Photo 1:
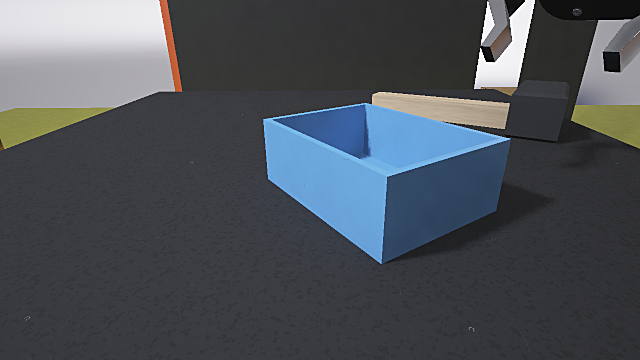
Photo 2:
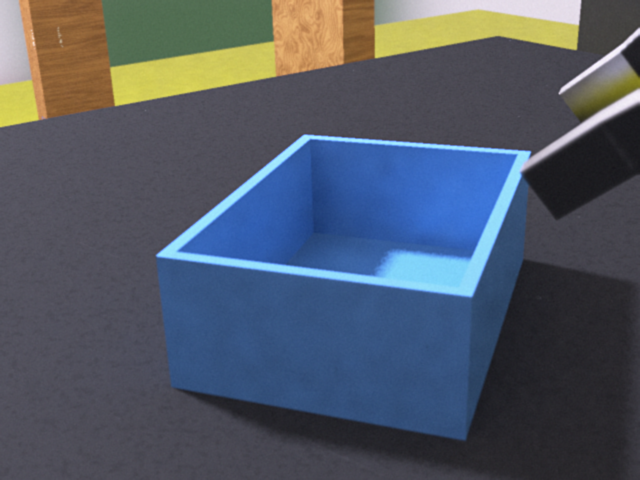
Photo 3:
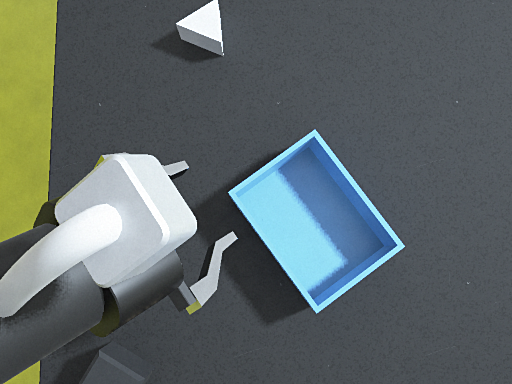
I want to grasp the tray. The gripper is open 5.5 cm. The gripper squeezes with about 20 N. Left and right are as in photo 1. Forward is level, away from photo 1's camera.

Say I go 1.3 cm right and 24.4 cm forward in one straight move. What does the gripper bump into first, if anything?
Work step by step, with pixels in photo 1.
Path of the gripper's tip: (541, 57) to (430, 39)
Height above the table: 8.2 cm to 8.2 cm
Nothing is in the way.
Answer: Nothing
